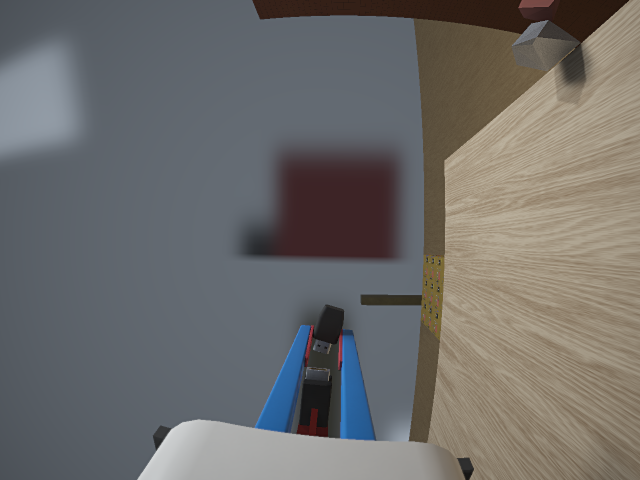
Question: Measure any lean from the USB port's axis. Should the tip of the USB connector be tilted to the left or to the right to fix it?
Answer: The tip should be tilted to the right.

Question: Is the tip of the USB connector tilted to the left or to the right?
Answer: The tip is tilted to the left.

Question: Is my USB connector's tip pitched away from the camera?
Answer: Yes.
